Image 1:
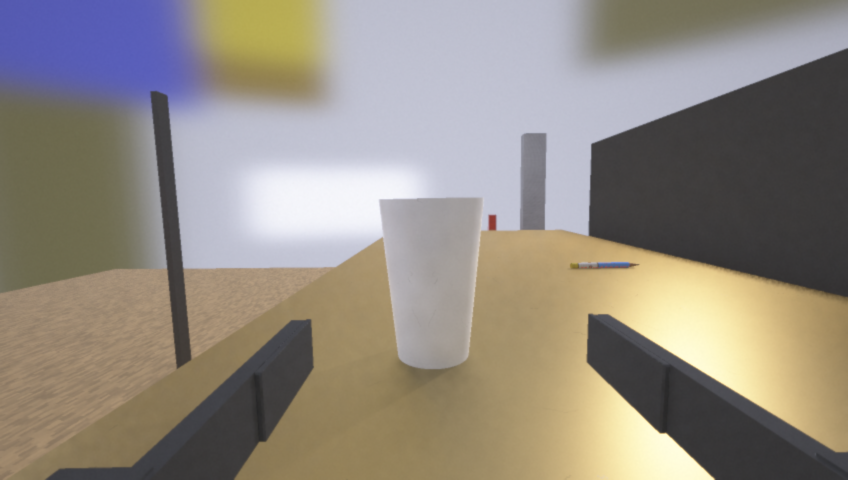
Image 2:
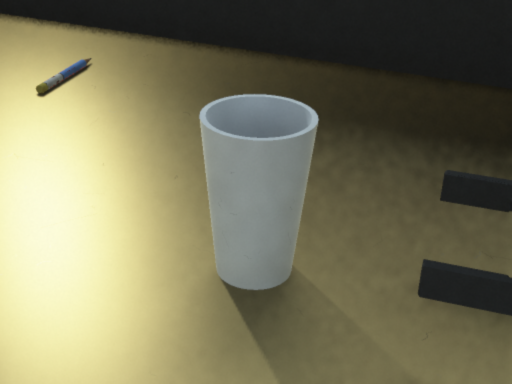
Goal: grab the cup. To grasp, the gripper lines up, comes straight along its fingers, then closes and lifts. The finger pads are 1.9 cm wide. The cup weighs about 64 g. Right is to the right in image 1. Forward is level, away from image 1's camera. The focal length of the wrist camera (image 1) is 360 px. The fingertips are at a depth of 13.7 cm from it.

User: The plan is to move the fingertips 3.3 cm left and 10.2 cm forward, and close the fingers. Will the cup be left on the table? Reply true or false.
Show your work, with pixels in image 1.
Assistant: Open fingertips: (310, 284) and (467, 281)
Their height above the table: 5.1 cm
Way in: a finger hits the cup at (471, 271).
Answer: true

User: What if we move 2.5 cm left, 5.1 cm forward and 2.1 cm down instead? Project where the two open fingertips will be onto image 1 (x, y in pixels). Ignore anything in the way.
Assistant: (296, 343) and (493, 339)

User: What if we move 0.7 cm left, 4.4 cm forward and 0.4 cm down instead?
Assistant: (326, 316) and (533, 312)

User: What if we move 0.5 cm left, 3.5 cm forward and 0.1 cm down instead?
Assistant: (324, 317) and (542, 313)

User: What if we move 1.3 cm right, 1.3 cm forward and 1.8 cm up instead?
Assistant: (352, 288) and (607, 284)
